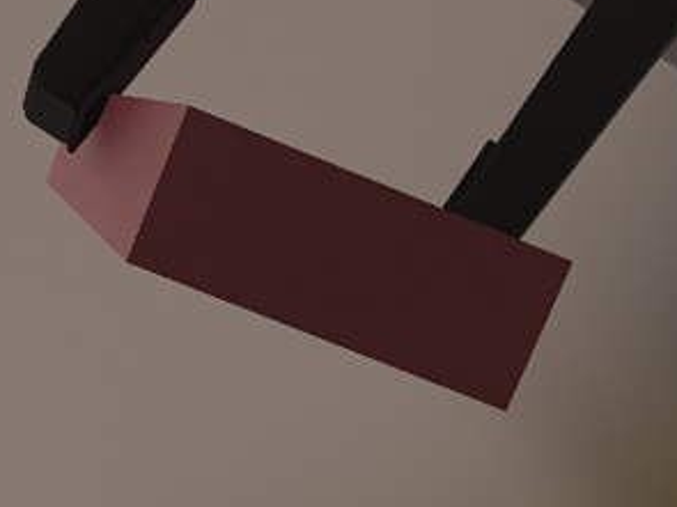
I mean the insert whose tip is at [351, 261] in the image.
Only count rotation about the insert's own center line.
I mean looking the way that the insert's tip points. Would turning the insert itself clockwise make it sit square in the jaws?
no
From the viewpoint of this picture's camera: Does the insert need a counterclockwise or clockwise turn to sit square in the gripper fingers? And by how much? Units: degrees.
11 deg clockwise
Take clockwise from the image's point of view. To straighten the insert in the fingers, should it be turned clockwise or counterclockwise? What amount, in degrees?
11 deg clockwise
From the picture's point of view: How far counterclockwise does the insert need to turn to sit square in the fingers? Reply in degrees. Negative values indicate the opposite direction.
-11
